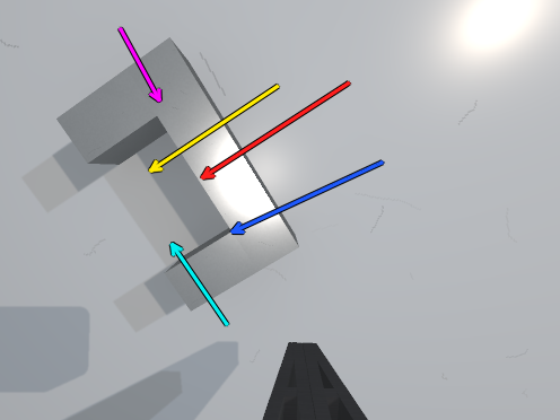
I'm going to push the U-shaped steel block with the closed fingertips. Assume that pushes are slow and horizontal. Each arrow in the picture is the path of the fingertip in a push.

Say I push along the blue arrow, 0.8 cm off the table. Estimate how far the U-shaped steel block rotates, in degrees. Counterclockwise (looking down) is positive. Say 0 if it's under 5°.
-28
